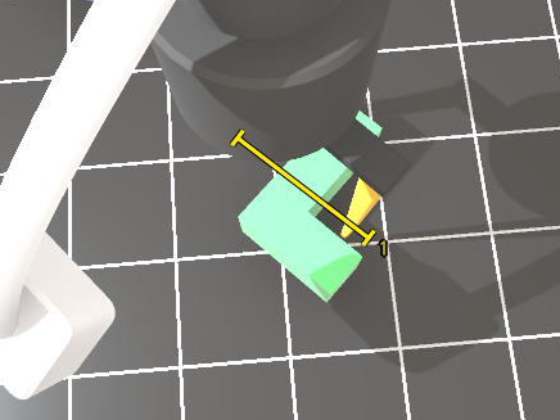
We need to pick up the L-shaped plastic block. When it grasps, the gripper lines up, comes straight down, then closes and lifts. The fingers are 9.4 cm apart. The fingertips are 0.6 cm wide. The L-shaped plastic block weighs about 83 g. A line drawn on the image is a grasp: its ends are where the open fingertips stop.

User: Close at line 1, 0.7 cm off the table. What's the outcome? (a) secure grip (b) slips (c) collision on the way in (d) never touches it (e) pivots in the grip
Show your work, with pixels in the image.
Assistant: Open fingertips: (237, 137) and (368, 238)
Way in: clear.
The fingers overlap it by 2.3 cm from their tips.
Width at the pads: 2.4 cm
Once gripped, the pads press on it head-on.
Weight: about 83 g
Center of mass: (312, 203), 1.1 cm horizontally from the middle of where it's gripped
The pads can hold that.
Answer: a
